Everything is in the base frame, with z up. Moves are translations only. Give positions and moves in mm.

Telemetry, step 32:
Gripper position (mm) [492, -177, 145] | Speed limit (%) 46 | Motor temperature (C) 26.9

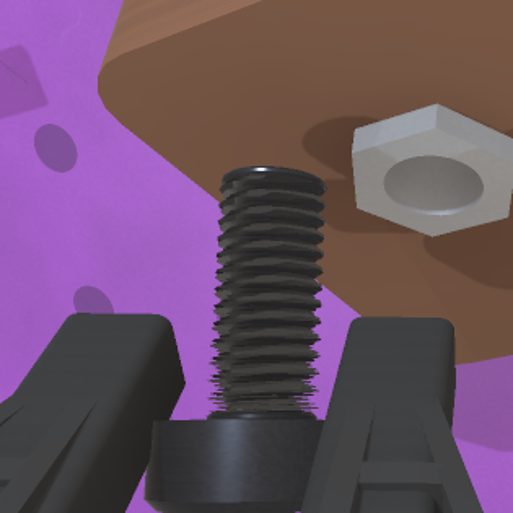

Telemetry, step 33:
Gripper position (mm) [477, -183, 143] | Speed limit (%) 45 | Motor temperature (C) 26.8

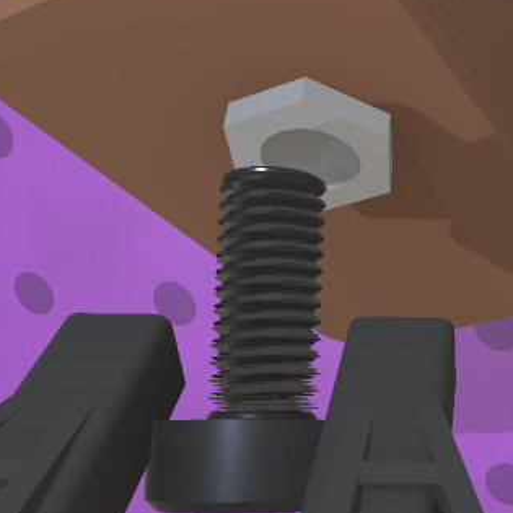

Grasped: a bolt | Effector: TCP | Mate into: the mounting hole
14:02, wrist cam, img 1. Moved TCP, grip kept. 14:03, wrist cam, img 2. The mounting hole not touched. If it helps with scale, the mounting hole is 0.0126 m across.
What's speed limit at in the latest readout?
45%
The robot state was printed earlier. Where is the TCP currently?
[477, -183, 143]
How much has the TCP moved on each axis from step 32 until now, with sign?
[-15, -6, -2]
